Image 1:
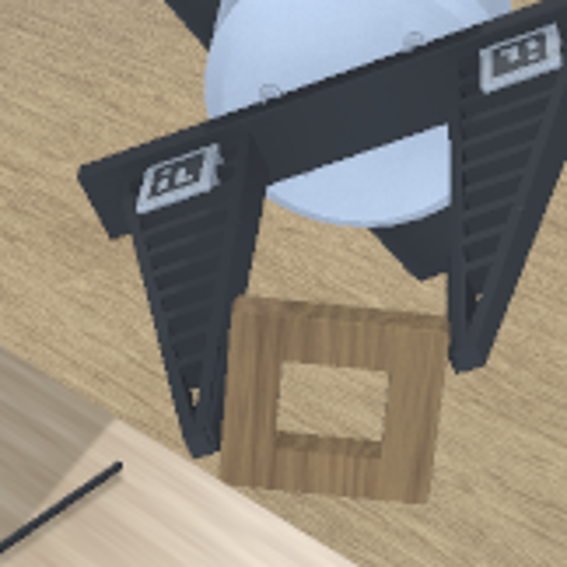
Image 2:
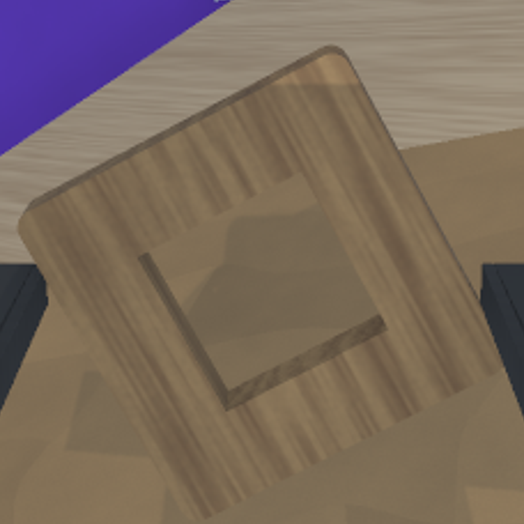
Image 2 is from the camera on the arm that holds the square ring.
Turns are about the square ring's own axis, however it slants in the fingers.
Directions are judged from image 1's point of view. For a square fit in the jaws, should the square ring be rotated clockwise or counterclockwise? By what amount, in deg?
Counterclockwise, 28°

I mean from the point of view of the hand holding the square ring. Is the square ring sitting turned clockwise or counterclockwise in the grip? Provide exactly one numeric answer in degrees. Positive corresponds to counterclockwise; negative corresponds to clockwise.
28

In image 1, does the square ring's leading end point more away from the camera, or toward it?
Toward

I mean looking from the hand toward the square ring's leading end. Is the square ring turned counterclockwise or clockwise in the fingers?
Counterclockwise
